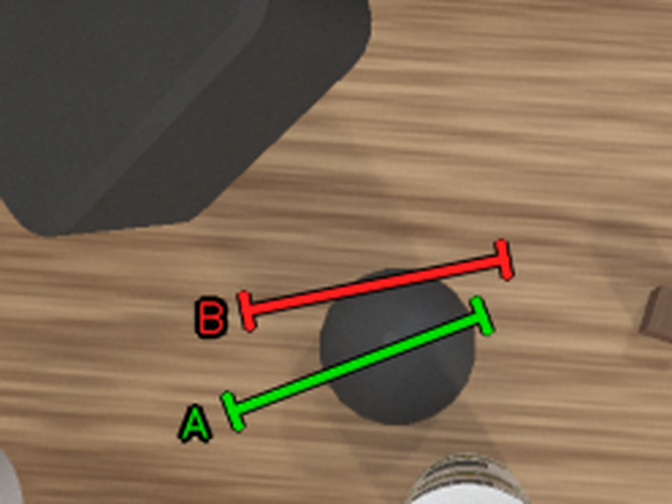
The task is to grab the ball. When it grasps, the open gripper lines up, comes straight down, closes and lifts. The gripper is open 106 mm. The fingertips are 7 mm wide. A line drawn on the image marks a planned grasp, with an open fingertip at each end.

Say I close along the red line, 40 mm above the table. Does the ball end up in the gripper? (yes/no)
no
